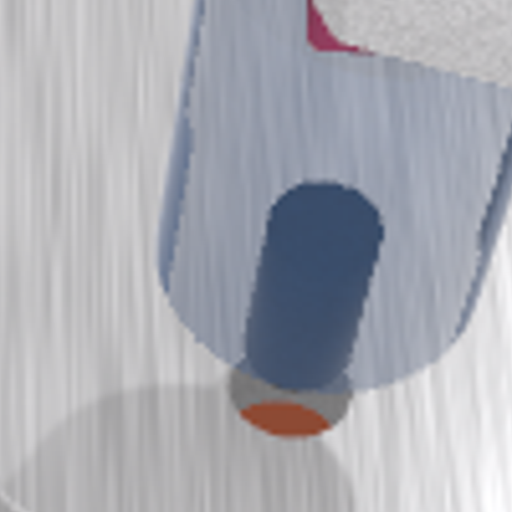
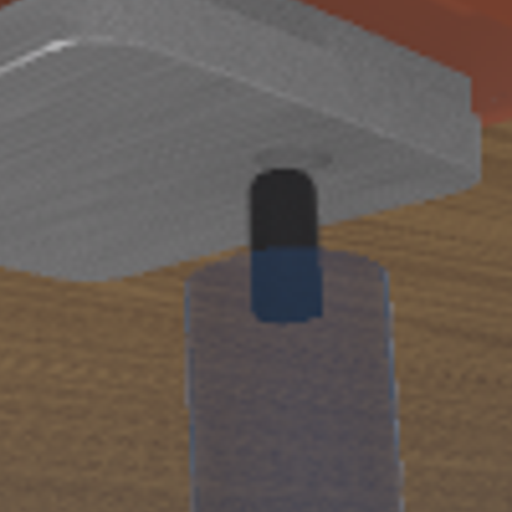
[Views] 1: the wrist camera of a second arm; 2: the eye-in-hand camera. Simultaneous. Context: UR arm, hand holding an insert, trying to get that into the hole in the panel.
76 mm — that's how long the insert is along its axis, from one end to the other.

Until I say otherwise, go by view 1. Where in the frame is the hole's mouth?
[290, 389]
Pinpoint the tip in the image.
[294, 355]
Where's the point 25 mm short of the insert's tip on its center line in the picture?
[350, 121]
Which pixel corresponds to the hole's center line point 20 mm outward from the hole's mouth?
[323, 182]
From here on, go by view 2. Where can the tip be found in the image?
[281, 179]
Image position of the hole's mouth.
[292, 159]
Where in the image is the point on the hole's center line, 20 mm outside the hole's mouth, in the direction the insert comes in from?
[288, 351]
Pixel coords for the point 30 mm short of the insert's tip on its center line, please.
[295, 466]
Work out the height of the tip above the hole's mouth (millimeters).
1.9 mm
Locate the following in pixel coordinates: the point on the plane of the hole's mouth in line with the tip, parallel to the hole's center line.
[282, 161]
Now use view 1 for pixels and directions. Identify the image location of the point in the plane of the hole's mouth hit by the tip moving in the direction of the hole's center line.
[291, 374]
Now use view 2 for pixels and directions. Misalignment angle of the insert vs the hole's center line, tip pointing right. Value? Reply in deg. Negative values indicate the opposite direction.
-3
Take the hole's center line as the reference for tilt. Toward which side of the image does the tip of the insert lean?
Left
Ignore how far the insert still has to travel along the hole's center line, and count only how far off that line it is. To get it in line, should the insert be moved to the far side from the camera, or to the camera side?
To the camera side, 0.8 mm.
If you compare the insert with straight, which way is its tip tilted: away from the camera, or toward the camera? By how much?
Away from the camera, 5 degrees
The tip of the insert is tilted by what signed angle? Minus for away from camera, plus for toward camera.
-5°
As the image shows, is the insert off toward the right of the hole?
No
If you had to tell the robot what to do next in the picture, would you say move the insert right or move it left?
I'd say move it right.
